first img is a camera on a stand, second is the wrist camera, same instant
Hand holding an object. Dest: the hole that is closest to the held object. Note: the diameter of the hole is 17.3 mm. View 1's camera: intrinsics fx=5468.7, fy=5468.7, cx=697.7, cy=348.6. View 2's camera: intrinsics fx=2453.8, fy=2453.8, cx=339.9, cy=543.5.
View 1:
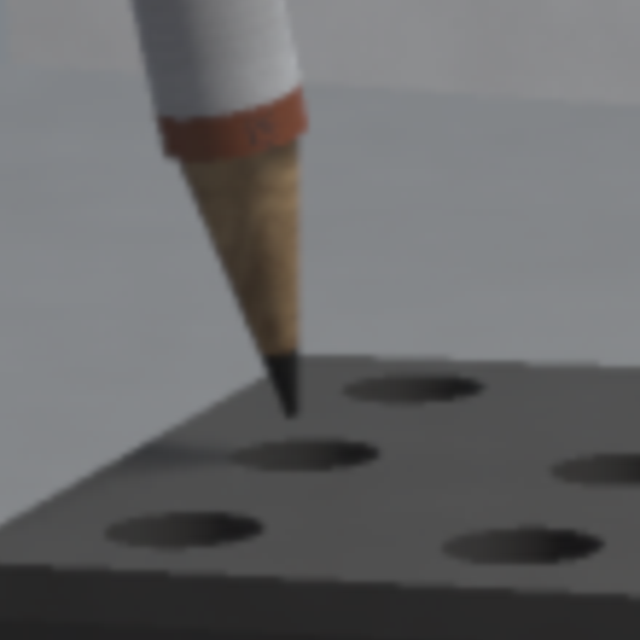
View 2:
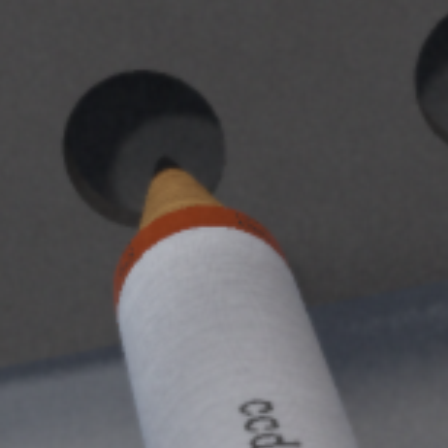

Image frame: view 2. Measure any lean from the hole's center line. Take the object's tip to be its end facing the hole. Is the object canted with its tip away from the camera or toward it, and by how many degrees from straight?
Tip toward the camera, 2°

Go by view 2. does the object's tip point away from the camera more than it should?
no

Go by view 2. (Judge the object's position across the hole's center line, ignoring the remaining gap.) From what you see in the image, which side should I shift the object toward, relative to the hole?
The left

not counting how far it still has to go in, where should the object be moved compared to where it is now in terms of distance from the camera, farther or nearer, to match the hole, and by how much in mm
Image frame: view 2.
farther, 0.7 mm

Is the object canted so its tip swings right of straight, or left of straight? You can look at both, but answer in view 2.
Left
